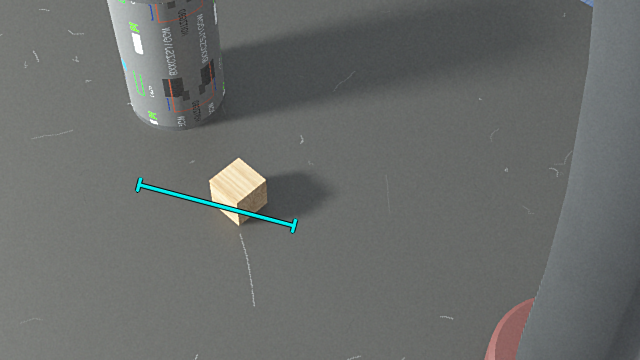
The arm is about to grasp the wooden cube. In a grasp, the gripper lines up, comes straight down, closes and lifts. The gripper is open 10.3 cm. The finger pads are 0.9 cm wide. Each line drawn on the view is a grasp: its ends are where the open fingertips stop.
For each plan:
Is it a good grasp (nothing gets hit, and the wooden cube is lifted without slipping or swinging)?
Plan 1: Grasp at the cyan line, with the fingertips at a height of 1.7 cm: No
